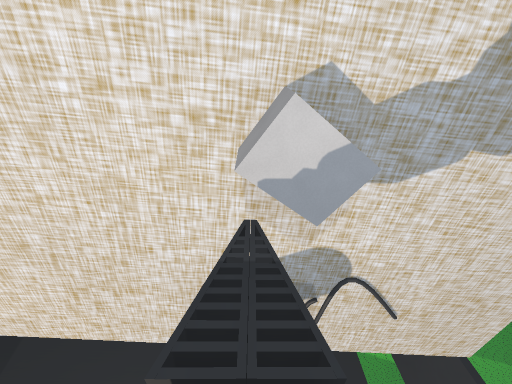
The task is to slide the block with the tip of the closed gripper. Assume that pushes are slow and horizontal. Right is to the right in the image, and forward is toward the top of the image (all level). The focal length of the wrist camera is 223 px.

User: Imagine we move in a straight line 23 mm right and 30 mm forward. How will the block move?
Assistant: It slides along with almost no turn.
